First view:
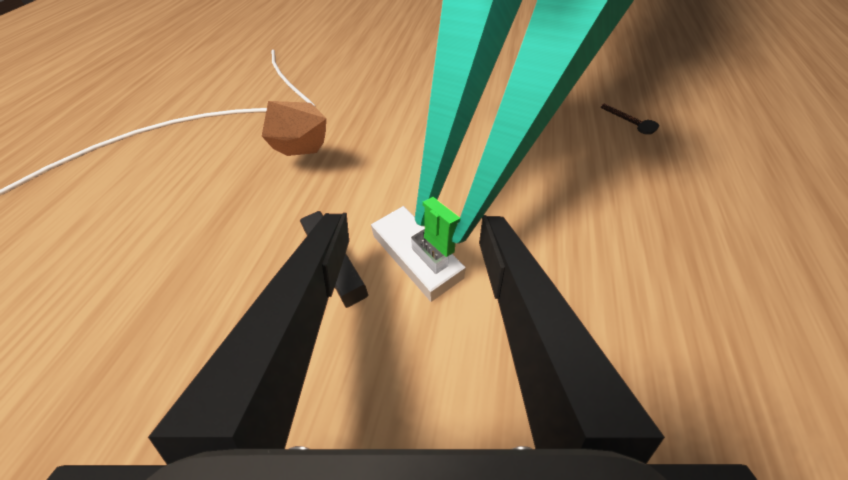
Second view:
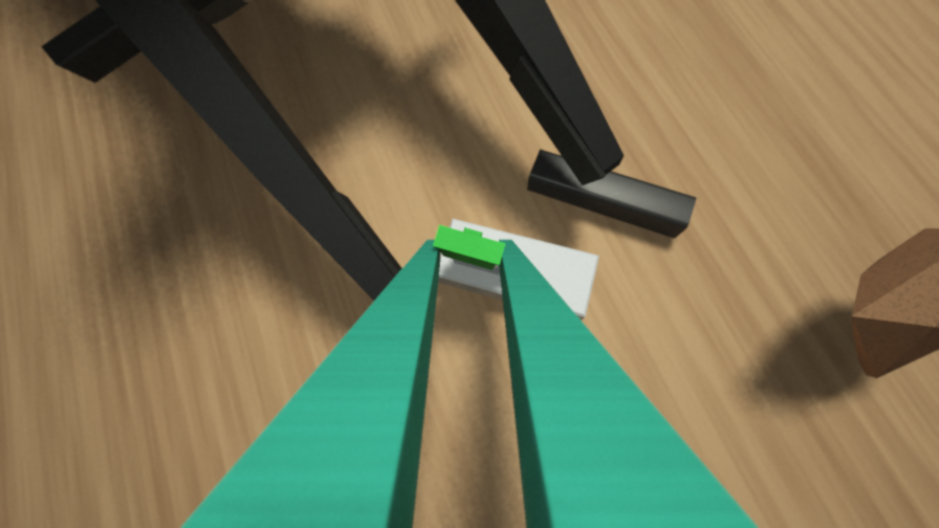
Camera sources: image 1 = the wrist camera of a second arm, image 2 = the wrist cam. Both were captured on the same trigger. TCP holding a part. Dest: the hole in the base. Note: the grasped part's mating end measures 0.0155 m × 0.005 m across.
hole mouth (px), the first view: (429, 245)
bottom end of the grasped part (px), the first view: (439, 245)
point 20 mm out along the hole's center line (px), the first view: (428, 215)
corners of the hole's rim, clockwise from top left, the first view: (414, 237), (423, 231), (445, 254), (436, 260)
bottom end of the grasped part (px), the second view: (469, 255)
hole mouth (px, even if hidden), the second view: (483, 250)
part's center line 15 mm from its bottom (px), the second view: (469, 247)
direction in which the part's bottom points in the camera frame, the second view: [0.01, 0.11, 0.99]
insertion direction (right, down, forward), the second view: [0.08, 0.27, 0.96]
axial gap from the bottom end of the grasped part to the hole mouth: 1.2 mm
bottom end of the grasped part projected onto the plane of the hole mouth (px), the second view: (470, 256)
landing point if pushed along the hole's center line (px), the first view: (439, 246)

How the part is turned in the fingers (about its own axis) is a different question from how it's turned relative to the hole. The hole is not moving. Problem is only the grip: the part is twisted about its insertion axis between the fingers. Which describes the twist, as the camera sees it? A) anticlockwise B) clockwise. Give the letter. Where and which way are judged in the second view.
B

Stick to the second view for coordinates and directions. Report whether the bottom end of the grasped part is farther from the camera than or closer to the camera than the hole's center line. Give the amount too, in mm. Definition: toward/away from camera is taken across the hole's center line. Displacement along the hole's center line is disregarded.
closer, 1.0 mm

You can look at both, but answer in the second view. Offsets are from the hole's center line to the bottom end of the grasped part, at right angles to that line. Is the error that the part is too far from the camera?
No

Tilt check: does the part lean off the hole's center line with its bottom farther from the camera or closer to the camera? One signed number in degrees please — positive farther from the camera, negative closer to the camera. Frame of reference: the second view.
10

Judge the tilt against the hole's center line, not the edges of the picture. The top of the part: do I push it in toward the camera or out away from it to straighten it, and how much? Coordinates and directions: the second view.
Out away from the camera, 10 degrees

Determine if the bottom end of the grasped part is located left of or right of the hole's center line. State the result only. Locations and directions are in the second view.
left

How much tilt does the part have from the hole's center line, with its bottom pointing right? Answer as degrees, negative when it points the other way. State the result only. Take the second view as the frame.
-2

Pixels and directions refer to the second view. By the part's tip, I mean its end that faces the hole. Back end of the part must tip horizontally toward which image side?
Left
